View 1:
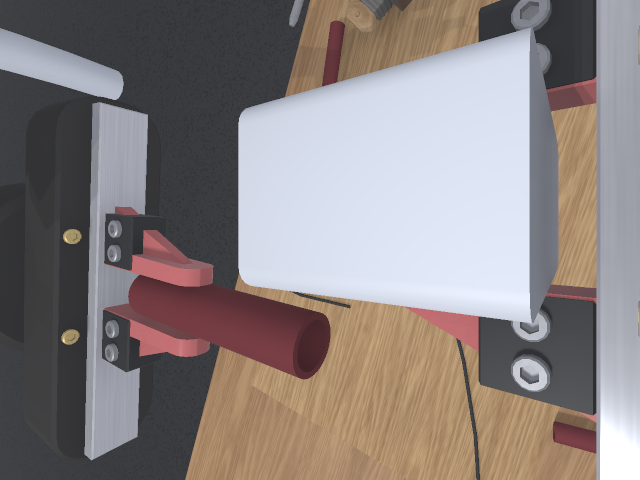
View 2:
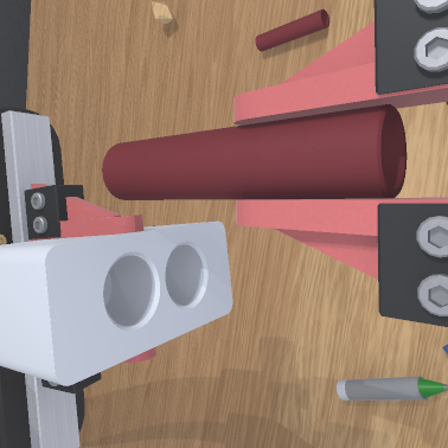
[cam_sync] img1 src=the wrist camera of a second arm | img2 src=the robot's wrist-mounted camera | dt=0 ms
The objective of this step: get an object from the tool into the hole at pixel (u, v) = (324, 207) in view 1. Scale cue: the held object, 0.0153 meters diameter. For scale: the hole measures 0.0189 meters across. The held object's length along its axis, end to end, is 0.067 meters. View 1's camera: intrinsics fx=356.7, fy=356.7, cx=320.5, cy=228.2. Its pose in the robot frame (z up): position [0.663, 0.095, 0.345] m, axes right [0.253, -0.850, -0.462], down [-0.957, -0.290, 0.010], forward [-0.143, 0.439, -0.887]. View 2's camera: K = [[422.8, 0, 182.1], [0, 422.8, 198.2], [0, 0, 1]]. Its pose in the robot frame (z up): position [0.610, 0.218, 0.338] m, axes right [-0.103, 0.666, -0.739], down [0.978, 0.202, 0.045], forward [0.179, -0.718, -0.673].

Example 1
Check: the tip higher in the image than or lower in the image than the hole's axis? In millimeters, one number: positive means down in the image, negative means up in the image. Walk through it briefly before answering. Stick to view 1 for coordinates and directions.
Tip at (313, 345), hole at (324, 207)
Gap along the axis ≈ 2.5 mm
Pushed straight in, it lands at (321, 347)
Its miss has a component of 139.4 px down in the image
Scale that way ≈ 4.38 px/mm
Offset = 139.4 / 4.38 = 31.8 mm
Final answer: 31.8
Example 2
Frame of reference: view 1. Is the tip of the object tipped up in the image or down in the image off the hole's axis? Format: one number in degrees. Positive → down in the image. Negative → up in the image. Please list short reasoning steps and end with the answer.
Tip at (313, 345)
50 mm back along its center line: (180, 301)
If it were straight, that would be at (185, 315)
The difference has a component of 13.6 px up in the image
At about 3.29 px/mm, that's 13.6 / 3.29 = 4.1 mm
Its back end leans asin(4.1 / 50) = 5° that way, so its tip points down in the image
Final answer: 5
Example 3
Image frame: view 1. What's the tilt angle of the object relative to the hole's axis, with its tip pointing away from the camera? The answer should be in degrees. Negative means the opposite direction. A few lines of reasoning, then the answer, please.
Tip at (313, 345)
50 mm back along its center line: (180, 301)
If it were straight, that would be at (185, 315)
The difference has a component of 7.3 px closer to the camera
At about 2.83 px/mm, that's 7.3 / 2.83 = 2.6 mm
Its back end leans asin(2.6 / 50) = 3° that way, so its tip points farther from the camera
Final answer: 3
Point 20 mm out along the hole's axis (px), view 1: (262, 210)
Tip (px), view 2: (125, 171)
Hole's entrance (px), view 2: (133, 290)
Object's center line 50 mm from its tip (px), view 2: (299, 158)
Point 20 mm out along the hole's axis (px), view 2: (191, 293)
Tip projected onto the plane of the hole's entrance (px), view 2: (119, 172)
